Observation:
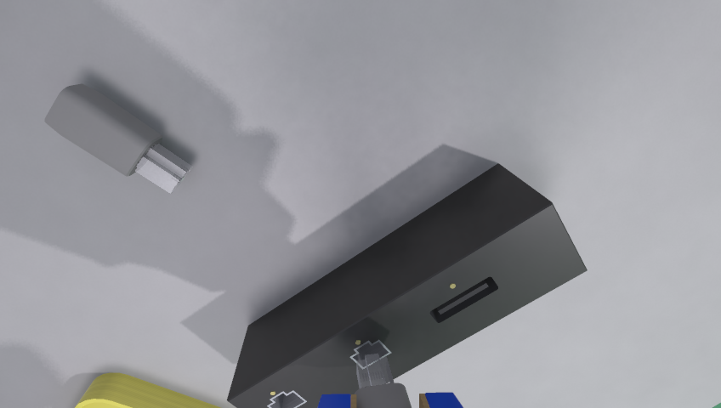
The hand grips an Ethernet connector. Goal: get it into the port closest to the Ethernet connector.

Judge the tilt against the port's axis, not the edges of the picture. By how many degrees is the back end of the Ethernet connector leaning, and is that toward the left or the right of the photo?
4°, toward the right.

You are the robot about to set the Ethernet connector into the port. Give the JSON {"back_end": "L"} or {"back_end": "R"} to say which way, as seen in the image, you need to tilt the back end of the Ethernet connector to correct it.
{"back_end": "L"}

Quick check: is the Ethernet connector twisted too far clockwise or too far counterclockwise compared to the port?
clockwise

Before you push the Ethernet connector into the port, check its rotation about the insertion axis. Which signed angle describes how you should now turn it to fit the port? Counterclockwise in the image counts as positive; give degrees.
+35°

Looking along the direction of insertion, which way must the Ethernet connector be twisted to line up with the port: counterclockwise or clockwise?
counterclockwise

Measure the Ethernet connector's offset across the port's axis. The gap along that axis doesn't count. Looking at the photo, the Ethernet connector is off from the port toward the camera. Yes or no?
No
